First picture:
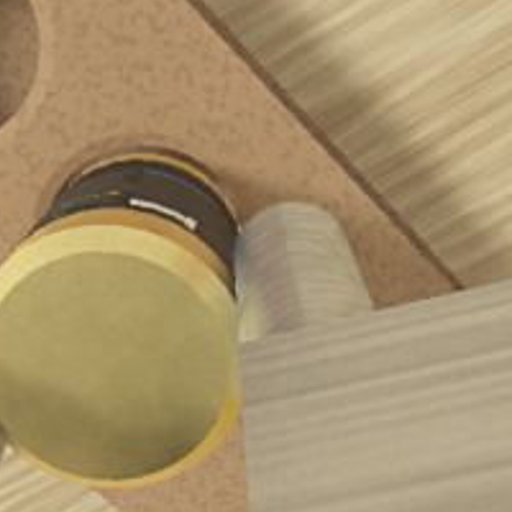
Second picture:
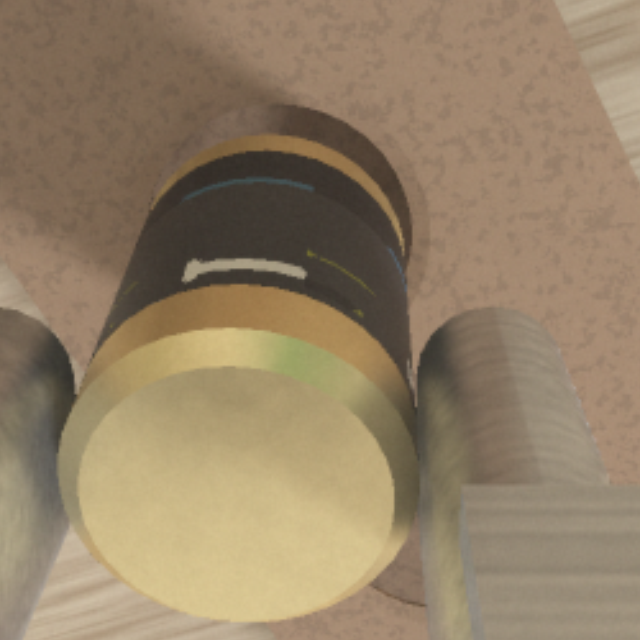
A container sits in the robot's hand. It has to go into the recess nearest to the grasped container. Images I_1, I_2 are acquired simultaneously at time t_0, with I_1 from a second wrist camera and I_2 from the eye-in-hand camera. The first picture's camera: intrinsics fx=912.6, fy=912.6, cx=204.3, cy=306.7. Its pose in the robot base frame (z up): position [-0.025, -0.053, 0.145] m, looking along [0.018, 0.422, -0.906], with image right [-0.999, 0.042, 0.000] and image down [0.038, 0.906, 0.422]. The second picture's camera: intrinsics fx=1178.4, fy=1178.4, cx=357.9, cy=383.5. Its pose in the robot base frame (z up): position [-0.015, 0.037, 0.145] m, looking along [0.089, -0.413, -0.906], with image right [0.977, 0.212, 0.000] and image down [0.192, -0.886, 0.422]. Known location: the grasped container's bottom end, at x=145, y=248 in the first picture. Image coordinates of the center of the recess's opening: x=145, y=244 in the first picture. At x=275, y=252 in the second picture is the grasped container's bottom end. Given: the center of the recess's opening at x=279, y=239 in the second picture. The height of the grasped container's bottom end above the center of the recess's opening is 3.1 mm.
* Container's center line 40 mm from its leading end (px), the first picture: x=111, y=352
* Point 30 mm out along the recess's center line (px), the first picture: x=130, y=337
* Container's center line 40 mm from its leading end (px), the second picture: x=242, y=464
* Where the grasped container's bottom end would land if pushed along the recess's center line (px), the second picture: x=276, y=243
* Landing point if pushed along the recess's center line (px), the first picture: x=146, y=241
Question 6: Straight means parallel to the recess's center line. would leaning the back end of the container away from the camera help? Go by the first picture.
yes
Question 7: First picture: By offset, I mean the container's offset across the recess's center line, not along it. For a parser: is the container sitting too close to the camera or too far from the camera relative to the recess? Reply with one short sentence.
It is too close to the camera.
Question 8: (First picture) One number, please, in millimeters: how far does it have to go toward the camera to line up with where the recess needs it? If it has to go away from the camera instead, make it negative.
-0.6 mm
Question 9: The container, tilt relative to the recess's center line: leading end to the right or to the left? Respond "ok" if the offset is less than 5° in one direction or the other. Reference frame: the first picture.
ok
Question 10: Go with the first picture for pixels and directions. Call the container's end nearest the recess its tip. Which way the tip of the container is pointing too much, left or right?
It points too much to the right.
